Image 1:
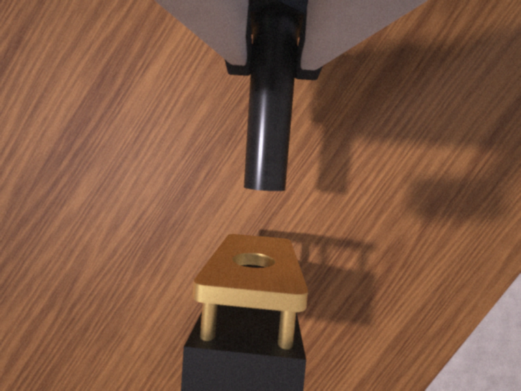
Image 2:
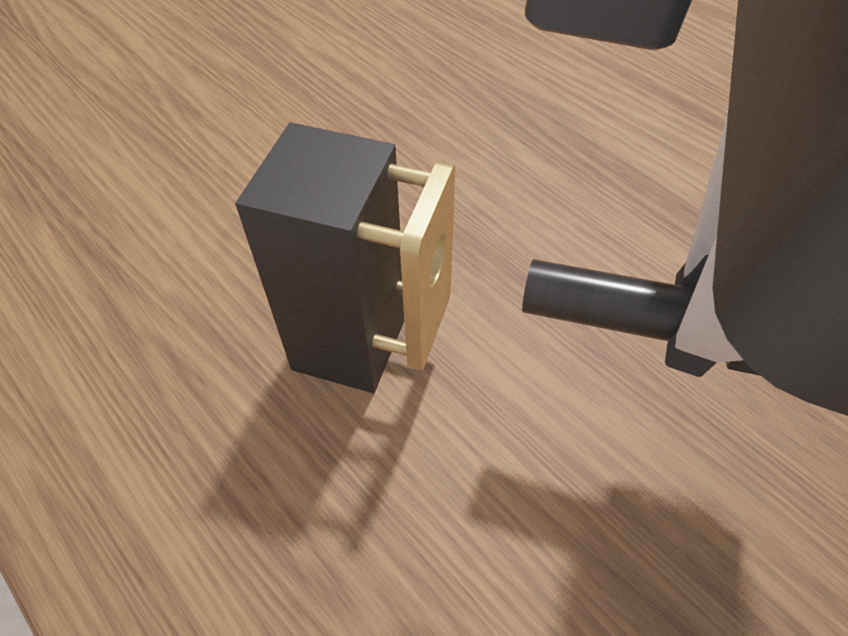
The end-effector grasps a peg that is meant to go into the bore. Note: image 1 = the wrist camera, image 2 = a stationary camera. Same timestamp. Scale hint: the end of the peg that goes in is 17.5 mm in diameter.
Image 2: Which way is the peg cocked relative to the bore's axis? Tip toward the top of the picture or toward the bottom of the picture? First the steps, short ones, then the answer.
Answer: Tip at (527, 285)
30 mm back along its center line: (623, 303)
If it were straight, that would be at (621, 308)
The difference has a component of 4.7 px toward the top of the picture
At about 3.22 px/mm, that's 4.7 / 3.22 = 1.5 mm
Its back end leans asin(1.5 / 30) = 3° that way, so its tip points toward the bottom of the picture
Final answer: down
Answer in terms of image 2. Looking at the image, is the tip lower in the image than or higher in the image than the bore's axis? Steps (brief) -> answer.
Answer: Tip at (527, 285), bore at (437, 260)
Gap along the axis ≈ 30.9 mm
Pushed straight in, it lands at (436, 263)
Its miss has a component of 4.0 px toward the bottom of the picture
Scale that way ≈ 3.03 px/mm
Offset = 4.0 / 3.03 = 1.3 mm
Final answer: lower
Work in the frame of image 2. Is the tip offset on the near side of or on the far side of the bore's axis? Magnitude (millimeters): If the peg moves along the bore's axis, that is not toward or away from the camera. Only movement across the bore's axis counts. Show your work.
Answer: Image 2: tip at (527, 285), bore at (437, 260)
Image 1: tip at (264, 188), bore at (253, 259)
Let g be the gap along the axis, d the offset away from image 2's camera, and s the offset downward in image 2
s ≈ 1.3 mm
In image 2 it looks 30.0 mm out along the axis: 0.98 g + 0.19 d = 30.0
In image 1 it looks 2.1 mm across the axis (right is positive): -0.59 d + 0.8 s = 2.1
Solving: g = 31.0 mm, d = -1.8 mm
Final answer: near side, 1.8 mm
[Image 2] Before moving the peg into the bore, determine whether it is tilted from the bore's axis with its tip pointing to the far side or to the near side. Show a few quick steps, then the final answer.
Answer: If it were straight, the peg would be seen about 87° from end-on
It's seen about 85° from end-on
Its back end leans 87 - 85 = 2° to the near side, so its tip points to the far side
Final answer: far side
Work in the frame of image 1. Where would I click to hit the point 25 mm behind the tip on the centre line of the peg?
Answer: (268, 127)
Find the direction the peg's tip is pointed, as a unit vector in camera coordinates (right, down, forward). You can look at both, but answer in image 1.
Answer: [-0.07, 0.99, 0.13]
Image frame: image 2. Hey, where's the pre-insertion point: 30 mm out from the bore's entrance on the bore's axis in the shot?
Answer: (526, 281)
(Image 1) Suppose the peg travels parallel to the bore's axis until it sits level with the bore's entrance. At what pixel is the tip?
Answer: (258, 260)
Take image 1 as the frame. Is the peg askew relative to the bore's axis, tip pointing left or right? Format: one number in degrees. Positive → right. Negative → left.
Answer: 1
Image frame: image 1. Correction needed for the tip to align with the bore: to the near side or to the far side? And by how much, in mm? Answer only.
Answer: far side, 0.5 mm
